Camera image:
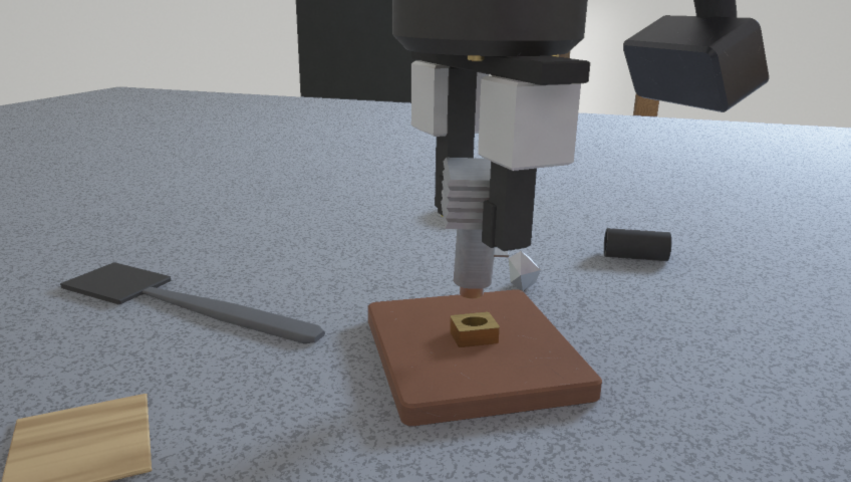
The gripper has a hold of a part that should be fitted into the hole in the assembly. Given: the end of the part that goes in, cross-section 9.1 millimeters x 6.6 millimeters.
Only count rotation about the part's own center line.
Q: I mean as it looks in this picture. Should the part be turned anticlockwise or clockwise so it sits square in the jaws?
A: Anticlockwise
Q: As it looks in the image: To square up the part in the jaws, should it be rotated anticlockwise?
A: Yes
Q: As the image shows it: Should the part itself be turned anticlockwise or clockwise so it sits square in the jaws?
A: Anticlockwise
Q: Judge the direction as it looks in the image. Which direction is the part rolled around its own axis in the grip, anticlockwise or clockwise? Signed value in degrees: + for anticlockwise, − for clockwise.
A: -22
